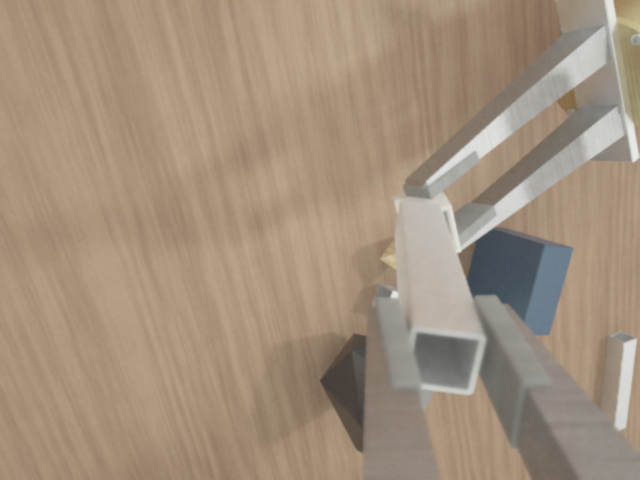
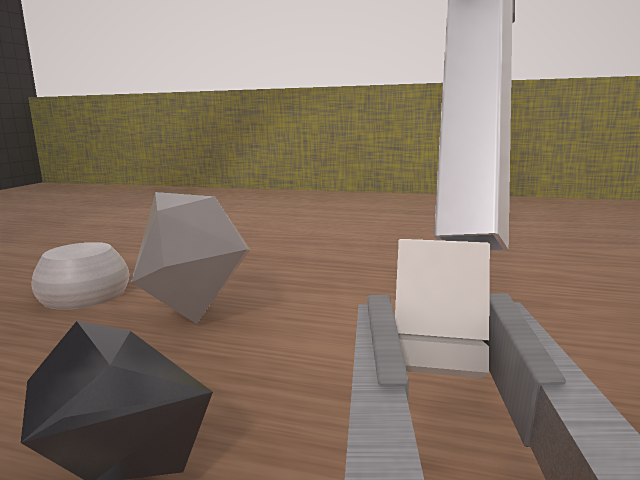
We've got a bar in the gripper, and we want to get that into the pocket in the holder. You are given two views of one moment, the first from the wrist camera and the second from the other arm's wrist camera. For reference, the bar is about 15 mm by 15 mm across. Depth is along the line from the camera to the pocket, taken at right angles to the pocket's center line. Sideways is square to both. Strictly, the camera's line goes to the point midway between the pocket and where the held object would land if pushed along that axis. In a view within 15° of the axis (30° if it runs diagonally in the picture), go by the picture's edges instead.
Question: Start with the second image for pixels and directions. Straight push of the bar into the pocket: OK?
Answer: No. Tilt the bar's back end 4° toward the viewer, pivoting on its tip. Twist it 21° anticlockwise, as seen from its back end. Shift the bar 7.4 mm to the left and 4.3 mm toward the viewer. Then guide it straight in.

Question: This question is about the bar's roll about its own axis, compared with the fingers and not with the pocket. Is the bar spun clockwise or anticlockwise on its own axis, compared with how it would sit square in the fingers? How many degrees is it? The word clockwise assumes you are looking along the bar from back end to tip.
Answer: 6° clockwise

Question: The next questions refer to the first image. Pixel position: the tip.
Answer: (417, 221)

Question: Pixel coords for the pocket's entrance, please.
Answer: (430, 235)

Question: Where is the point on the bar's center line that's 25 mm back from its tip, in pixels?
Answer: (422, 248)

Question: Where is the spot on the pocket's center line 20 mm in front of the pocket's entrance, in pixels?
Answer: (439, 257)

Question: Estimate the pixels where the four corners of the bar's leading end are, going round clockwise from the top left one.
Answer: (399, 200), (441, 204), (434, 242), (394, 238)

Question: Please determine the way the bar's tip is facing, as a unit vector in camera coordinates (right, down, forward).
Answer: [0.12, -0.37, 0.92]

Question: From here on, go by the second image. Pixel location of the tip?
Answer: (471, 243)

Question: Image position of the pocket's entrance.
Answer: (440, 249)

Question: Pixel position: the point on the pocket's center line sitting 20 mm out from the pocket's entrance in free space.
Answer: (442, 171)

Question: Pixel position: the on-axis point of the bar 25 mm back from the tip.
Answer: (475, 151)

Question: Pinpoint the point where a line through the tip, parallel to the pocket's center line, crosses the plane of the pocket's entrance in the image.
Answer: (471, 253)

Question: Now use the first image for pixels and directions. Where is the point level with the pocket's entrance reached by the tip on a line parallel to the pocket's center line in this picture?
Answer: (416, 219)
